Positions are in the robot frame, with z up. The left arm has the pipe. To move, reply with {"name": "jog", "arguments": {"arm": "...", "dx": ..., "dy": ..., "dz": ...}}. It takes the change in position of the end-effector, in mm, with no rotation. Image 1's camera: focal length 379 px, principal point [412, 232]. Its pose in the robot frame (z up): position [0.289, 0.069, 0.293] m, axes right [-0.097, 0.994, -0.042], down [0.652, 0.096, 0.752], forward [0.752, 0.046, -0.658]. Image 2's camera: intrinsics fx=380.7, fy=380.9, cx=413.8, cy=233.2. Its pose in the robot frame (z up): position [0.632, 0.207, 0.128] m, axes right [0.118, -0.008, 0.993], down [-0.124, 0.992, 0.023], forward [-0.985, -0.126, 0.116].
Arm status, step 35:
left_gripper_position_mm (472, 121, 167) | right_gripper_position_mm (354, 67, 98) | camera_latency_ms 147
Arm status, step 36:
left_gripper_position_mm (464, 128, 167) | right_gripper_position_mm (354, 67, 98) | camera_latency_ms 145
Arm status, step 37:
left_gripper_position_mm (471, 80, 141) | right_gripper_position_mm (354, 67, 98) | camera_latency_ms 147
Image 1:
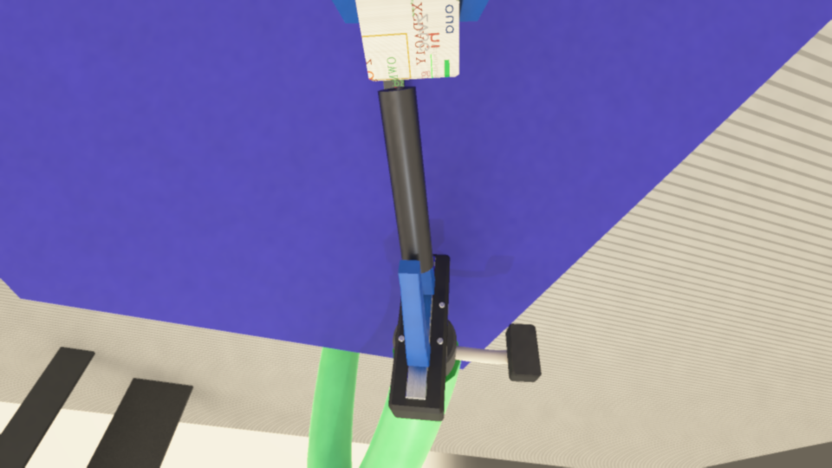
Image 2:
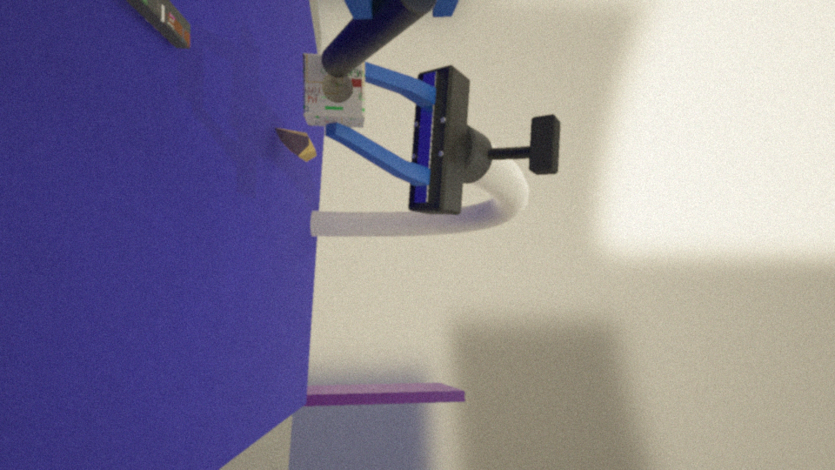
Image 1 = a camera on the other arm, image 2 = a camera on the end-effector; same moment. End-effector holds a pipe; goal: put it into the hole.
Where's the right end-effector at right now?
(354, 67, 98)

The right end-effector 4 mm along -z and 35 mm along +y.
{"name": "jog", "arguments": {"arm": "right", "dx": 0, "dy": 35, "dz": -4}}

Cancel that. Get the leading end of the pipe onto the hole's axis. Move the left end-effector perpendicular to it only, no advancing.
{"name": "jog", "arguments": {"arm": "left", "dx": -2, "dy": 12, "dz": 1}}
